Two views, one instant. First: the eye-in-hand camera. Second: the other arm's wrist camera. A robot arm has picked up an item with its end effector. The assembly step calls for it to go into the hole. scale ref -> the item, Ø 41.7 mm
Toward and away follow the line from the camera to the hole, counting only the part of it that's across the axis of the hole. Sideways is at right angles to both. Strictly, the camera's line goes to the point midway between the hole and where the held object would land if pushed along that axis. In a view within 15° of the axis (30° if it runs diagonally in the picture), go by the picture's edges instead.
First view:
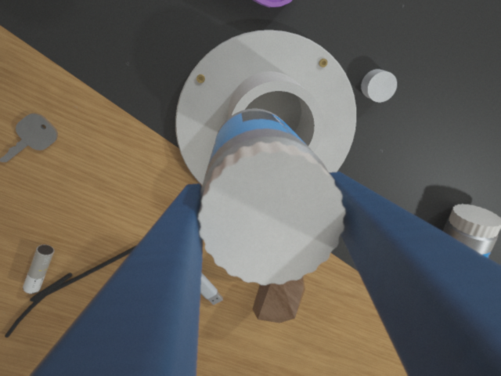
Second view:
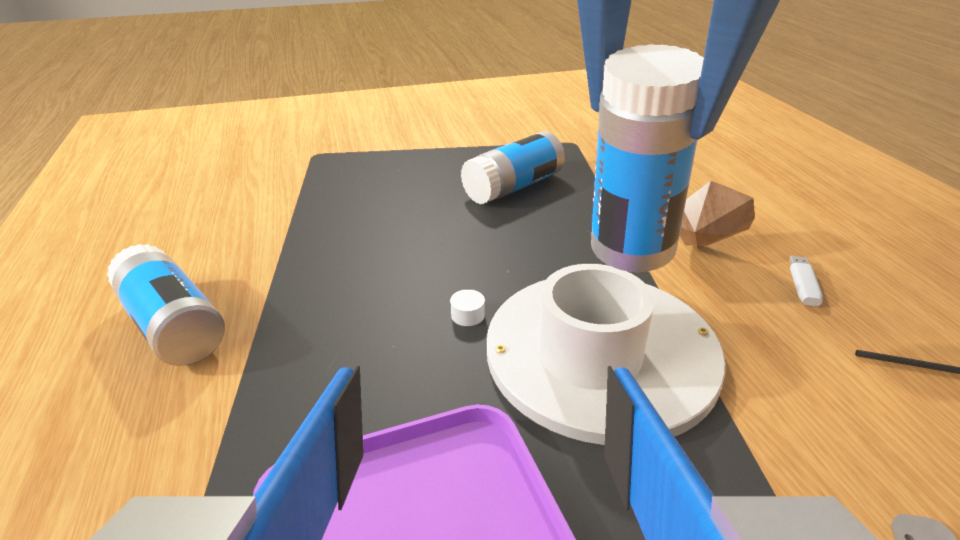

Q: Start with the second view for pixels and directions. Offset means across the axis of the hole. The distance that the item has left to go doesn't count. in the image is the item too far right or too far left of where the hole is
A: too far right
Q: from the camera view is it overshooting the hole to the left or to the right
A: to the right
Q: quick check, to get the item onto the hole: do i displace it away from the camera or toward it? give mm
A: away from the camera, 12.8 mm
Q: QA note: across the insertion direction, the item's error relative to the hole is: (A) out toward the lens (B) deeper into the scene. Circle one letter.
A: A
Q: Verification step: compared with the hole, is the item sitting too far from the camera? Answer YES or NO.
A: NO
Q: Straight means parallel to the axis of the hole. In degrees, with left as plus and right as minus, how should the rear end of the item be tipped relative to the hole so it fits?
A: -2°
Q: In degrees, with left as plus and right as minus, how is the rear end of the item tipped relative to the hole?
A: +2°
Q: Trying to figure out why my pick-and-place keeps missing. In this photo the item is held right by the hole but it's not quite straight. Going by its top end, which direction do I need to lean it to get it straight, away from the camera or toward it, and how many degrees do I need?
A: Away from the camera, 8°
